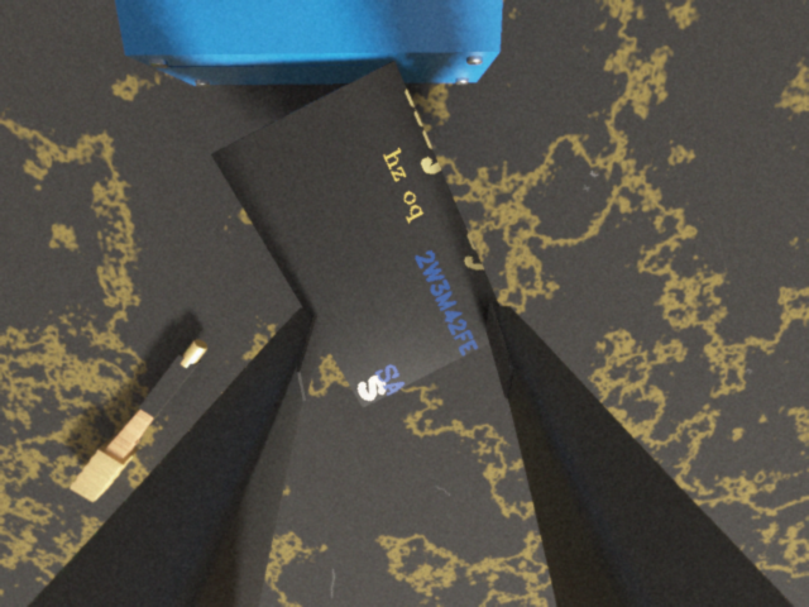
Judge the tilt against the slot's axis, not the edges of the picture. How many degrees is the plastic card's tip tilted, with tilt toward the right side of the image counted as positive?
-25°
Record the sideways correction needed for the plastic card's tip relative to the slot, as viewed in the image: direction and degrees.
Right, 25°
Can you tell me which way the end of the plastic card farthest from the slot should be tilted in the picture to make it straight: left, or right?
Left
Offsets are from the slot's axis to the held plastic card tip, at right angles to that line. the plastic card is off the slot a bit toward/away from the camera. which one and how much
toward, 15 mm
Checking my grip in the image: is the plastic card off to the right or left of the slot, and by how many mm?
Right, 9 mm
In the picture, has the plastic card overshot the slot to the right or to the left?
It has overshot to the right.
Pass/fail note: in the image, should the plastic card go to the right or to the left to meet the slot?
To the left
